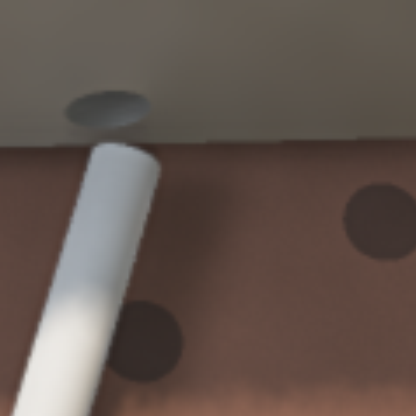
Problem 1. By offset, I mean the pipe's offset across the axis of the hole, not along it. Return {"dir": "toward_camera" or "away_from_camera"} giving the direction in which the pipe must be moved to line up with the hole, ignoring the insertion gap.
{"dir": "toward_camera"}

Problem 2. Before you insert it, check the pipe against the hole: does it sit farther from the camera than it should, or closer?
Farther

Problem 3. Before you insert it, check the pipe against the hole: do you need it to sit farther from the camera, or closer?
Closer

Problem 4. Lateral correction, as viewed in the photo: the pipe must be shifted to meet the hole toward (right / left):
Left

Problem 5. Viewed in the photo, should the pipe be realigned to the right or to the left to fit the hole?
Left

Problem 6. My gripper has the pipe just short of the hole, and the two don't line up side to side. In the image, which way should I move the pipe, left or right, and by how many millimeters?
Left, 2.1 mm

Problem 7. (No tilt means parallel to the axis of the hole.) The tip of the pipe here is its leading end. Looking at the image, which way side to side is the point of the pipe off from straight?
Right
